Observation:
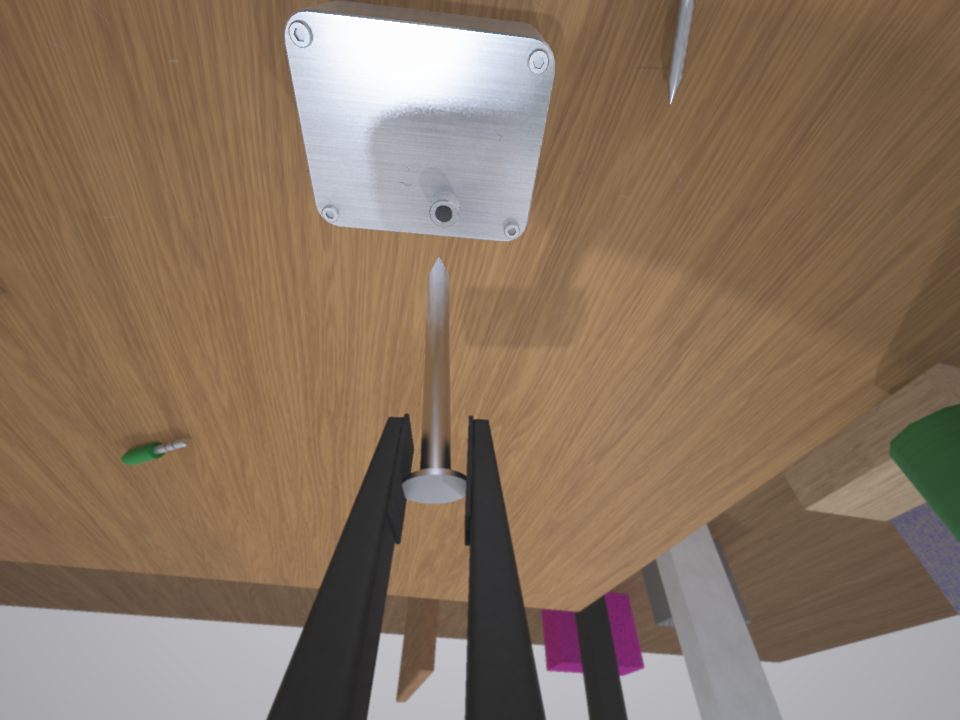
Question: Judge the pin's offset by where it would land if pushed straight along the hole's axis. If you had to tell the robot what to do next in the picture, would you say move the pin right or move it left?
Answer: I'd say move it left.

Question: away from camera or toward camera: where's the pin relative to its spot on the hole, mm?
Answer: toward camera, 7.7 mm

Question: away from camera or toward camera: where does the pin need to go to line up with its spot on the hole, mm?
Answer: away from camera, 7.7 mm

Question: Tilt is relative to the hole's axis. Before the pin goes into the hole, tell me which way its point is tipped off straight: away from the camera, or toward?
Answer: Toward

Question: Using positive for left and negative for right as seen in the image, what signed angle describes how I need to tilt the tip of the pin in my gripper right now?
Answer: -5°
